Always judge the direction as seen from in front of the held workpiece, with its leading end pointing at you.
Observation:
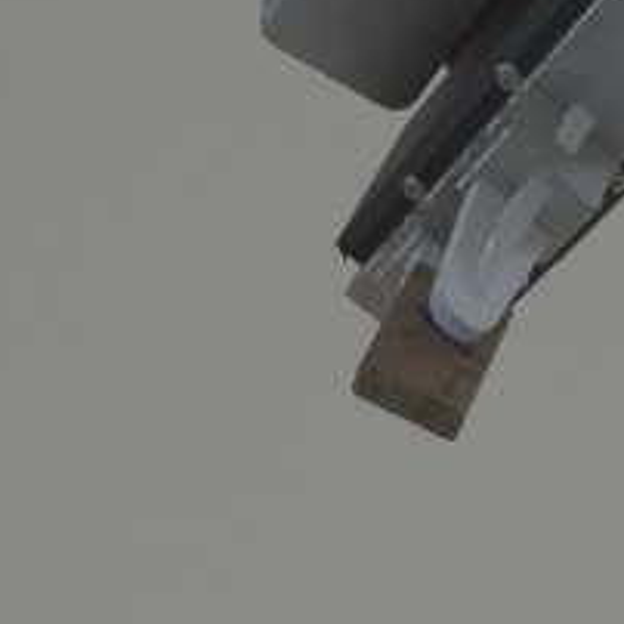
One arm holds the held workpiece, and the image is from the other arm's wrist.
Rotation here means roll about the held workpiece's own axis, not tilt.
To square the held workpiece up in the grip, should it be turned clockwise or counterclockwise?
clockwise

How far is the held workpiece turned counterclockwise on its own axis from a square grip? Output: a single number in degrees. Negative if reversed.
18
